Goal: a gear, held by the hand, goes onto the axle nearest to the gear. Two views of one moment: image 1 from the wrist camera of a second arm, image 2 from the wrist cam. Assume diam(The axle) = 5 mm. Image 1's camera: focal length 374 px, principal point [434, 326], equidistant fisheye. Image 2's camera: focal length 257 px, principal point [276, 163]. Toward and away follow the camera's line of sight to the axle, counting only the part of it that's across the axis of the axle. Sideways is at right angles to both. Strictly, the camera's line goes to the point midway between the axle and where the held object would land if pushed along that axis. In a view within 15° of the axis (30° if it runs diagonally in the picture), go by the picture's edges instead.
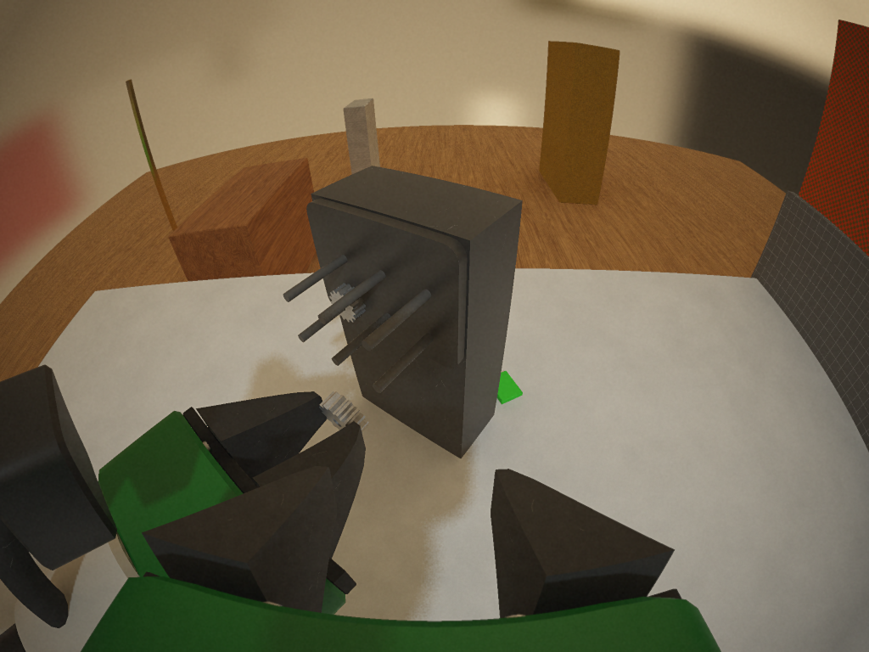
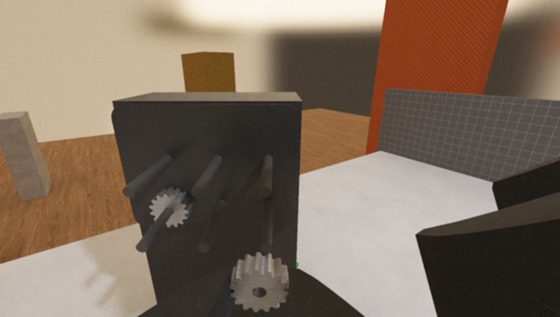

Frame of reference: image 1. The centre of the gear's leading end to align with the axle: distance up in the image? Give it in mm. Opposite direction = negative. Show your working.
Leading end at [350, 409], axle at [376, 388]
Gap along the axis ≈ 15.4 mm
Pushed straight on, it lands at [373, 386]
Its miss has a component of 3.7 px up in the image
Scale that way ≈ 2.23 px/mm
Offset = 3.7 / 2.23 = 1.7 mm
Answer: -1.7
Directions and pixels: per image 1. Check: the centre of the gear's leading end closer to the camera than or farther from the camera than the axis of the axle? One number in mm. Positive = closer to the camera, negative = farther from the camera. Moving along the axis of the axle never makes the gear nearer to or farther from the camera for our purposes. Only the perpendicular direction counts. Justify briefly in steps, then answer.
Image 1: leading end at [350, 409], axle at [376, 388]
Image 2: leading end at [260, 273], axle at [266, 248]
Let g be the gap along the axis, d the offset away from image 1's camera, and s the offset downward in image 1
s ≈ -1.6 mm
In image 1 it looks 14.5 mm out along the axis: 0.93 g + 0.38 d = 14.5
In image 2 it looks -1.6 mm across the axis (right is positive): -0.49 d + 0.87 s = -1.6
Solving: g = 15.4 mm, d = 0.4 mm
Answer: -0.4
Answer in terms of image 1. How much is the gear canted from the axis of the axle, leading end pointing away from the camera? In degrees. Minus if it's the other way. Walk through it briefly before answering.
If it were straight, the gear would be seen about 73° from end-on
It's seen about 76° from end-on
Its back end leans 76 - 73 = 3° farther from the camera, so its leading end points closer to the camera
Answer: -3
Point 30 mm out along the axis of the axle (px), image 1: [329, 434]
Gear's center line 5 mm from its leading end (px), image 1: [342, 417]
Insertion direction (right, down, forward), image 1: [0.59, -0.57, 0.57]
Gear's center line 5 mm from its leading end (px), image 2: [259, 284]
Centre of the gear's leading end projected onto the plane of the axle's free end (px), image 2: [262, 247]
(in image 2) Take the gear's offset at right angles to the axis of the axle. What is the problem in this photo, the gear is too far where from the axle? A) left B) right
A
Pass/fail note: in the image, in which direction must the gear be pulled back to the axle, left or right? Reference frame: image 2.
Right
